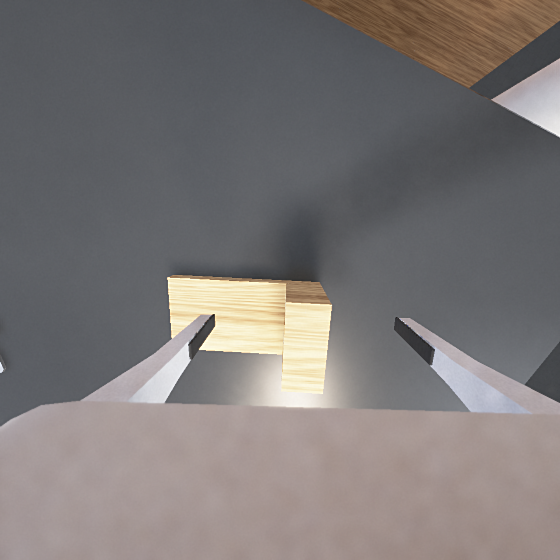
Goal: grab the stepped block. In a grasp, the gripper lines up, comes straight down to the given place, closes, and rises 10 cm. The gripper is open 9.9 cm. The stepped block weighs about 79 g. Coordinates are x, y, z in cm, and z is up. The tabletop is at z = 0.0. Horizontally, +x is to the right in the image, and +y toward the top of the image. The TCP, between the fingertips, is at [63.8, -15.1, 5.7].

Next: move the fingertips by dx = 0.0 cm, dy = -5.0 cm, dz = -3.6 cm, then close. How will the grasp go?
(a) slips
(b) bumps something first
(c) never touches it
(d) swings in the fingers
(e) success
e
